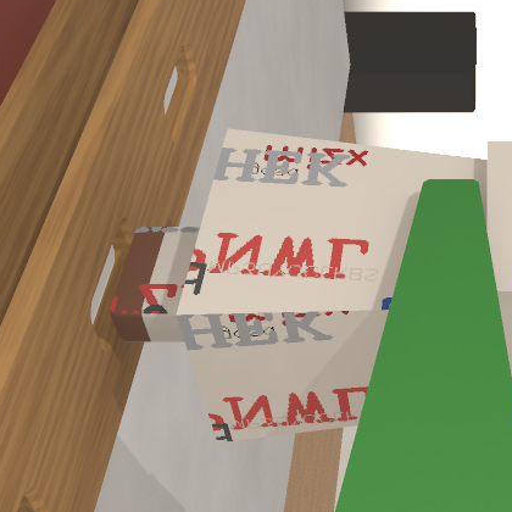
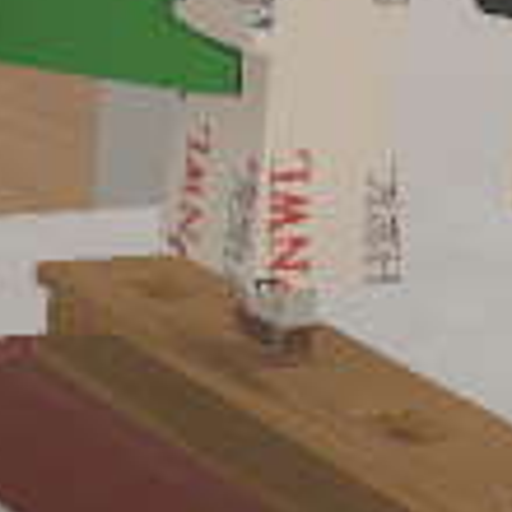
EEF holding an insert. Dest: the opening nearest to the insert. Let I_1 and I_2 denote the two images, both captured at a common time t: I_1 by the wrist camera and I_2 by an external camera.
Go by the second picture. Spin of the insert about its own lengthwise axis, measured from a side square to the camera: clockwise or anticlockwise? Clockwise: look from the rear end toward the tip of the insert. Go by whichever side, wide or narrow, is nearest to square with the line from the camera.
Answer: Anticlockwise
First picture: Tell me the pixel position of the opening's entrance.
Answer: [115, 282]
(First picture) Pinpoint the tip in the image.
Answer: [129, 282]
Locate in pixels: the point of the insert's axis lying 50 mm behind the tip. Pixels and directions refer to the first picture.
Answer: [450, 282]
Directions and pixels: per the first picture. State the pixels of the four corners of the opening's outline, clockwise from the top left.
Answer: [124, 218], [137, 256], [106, 349], [91, 312]
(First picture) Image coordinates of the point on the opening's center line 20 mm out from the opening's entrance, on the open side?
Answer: [244, 282]
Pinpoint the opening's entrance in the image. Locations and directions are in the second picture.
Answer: [272, 350]
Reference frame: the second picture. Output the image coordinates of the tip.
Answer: [272, 339]
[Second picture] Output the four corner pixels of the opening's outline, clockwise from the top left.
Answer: [227, 338], [268, 335], [318, 363], [275, 366]
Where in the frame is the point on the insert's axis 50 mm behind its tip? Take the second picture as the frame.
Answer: [288, 67]
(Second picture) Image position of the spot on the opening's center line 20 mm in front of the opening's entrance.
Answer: [278, 243]
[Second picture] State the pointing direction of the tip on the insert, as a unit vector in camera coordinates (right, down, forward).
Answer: [-0.06, 0.96, 0.26]
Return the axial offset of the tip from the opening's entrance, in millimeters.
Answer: 2.1 mm
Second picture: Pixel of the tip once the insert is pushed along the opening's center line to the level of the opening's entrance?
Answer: [272, 350]
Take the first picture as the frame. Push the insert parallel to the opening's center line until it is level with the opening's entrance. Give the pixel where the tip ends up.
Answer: [115, 282]
